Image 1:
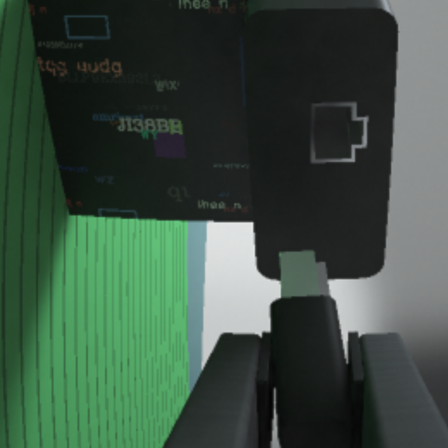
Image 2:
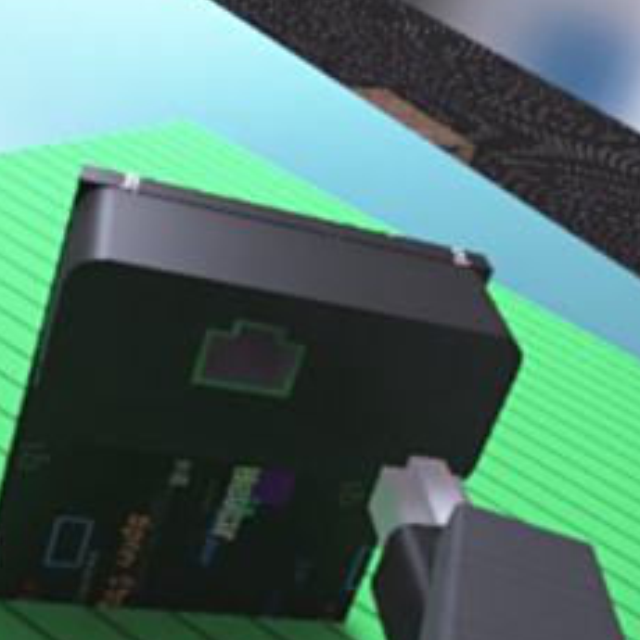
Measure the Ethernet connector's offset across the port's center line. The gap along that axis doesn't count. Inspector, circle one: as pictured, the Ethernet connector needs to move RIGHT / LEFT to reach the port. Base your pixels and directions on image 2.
Left
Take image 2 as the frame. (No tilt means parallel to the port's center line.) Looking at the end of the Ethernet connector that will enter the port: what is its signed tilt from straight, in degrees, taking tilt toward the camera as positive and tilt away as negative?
-3.3°
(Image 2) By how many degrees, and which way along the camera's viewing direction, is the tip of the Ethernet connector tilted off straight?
3.3° away from the camera
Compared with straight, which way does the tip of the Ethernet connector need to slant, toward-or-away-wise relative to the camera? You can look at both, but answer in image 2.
Toward the camera
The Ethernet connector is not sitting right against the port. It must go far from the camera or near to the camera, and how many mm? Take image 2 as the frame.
Near to the camera, by 18.6 mm.
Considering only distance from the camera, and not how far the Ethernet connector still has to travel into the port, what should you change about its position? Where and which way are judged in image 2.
Move it closer to the camera
